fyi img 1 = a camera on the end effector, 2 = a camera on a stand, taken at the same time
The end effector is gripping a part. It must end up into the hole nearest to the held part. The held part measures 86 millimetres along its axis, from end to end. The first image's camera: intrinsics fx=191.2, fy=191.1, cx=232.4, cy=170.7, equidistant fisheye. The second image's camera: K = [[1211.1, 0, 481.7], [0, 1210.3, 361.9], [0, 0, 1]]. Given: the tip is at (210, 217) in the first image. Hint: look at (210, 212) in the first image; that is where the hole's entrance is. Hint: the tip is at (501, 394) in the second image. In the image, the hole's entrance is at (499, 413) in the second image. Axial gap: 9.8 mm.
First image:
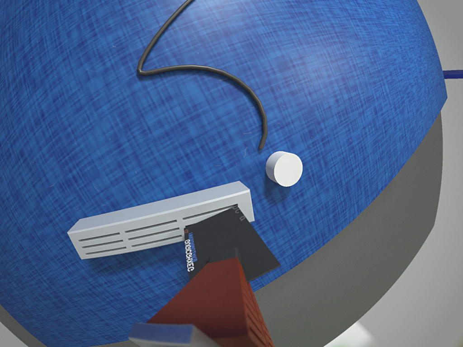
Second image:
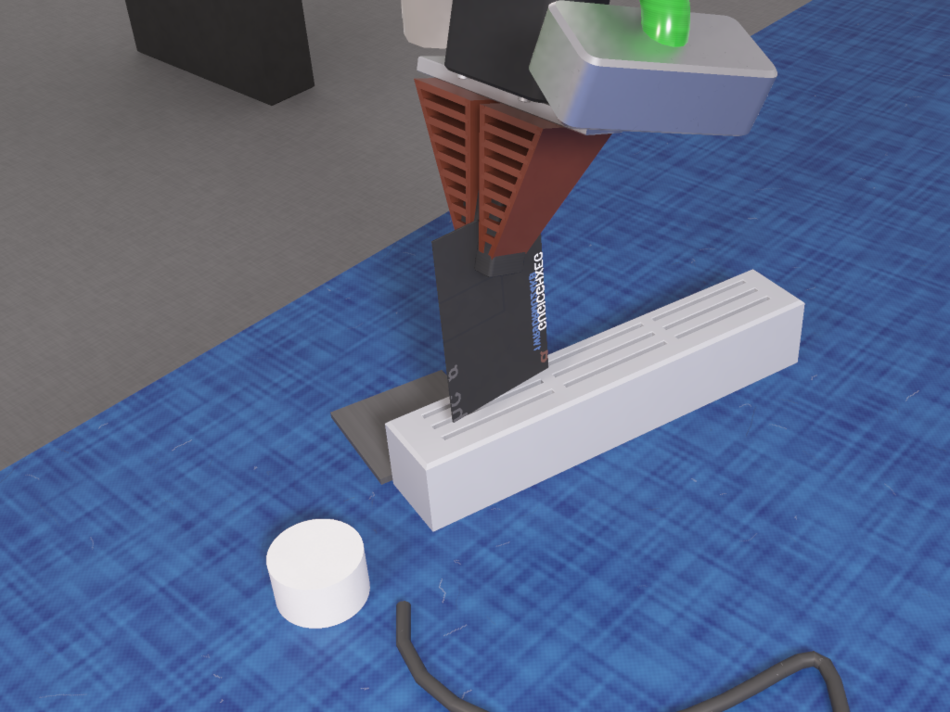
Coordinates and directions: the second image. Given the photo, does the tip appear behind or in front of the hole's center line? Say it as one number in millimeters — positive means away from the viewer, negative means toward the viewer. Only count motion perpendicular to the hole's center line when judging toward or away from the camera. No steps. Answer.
+0.9
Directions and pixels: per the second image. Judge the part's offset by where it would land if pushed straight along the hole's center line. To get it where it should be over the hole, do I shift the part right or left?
left
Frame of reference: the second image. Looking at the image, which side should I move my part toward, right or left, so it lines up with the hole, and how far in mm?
Left, 1.5 mm
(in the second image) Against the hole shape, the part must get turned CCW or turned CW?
CW
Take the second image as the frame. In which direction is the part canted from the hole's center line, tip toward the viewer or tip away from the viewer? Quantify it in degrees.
2.3 deg toward
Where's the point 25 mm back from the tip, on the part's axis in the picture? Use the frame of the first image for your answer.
(215, 231)
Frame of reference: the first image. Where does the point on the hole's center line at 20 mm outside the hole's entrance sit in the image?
(214, 221)
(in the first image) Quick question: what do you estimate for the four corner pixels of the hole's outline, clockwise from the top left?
(182, 218), (237, 203), (238, 206), (183, 220)
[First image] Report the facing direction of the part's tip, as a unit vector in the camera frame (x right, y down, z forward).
[-0.27, -0.24, 0.93]
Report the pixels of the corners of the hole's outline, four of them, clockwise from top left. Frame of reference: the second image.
(441, 436), (551, 389), (554, 391), (444, 439)
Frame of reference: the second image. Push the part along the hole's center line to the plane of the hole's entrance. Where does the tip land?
(502, 412)
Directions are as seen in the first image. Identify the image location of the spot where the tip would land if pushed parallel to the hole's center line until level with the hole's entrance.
(208, 212)
